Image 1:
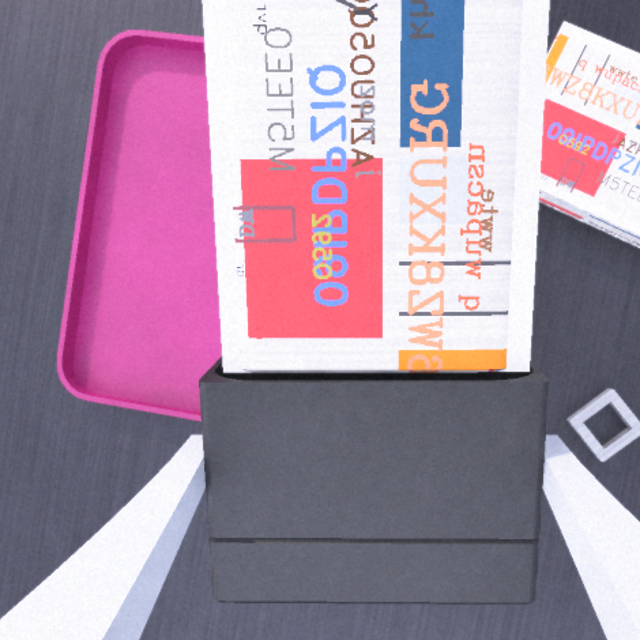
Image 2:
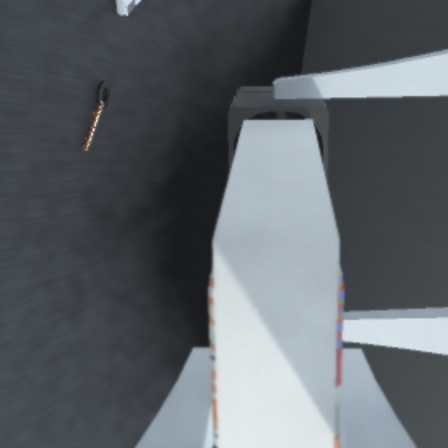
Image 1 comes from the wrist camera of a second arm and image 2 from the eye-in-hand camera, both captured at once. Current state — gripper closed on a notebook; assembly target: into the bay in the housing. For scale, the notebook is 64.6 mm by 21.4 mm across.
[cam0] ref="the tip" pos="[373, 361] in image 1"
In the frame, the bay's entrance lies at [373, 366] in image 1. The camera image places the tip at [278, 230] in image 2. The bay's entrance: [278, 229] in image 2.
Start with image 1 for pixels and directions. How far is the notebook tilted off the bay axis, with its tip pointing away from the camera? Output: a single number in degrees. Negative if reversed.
0

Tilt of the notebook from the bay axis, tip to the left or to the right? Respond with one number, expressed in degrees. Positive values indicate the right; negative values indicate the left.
0
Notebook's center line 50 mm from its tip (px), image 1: [372, 121]
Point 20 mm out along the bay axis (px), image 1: [373, 275]
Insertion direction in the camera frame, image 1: [0.01, 0.97, 0.26]
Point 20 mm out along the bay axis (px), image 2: [277, 248]
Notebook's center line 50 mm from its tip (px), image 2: [277, 286]
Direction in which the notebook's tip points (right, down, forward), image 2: [0.06, -0.36, 0.93]
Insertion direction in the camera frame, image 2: [0.06, -0.36, 0.93]
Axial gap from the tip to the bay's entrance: 1 mm
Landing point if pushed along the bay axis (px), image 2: [278, 229]
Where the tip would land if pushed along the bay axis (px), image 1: [373, 366]
